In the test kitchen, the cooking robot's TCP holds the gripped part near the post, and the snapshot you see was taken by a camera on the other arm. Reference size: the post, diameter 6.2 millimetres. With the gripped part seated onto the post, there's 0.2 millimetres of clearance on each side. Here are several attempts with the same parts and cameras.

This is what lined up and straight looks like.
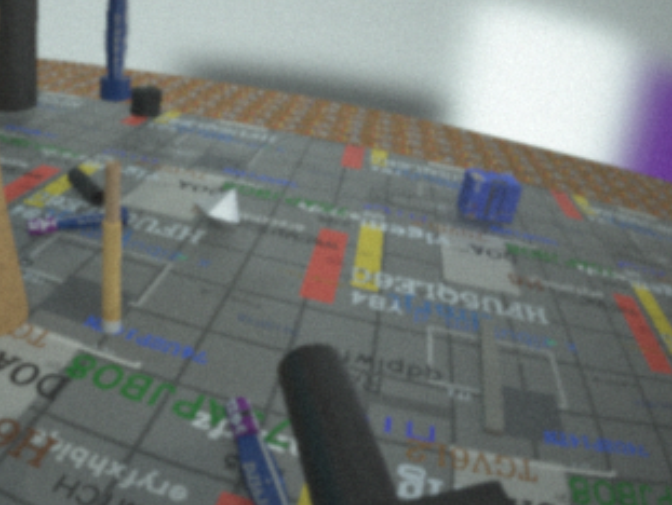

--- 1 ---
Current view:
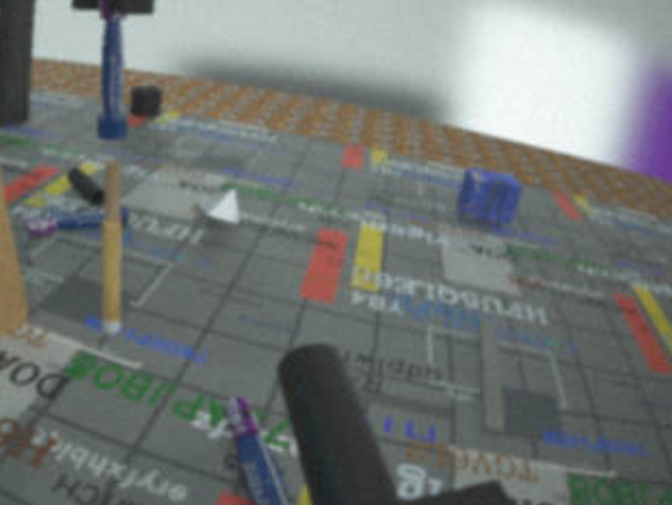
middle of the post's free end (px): (113, 163)
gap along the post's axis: 11 mm
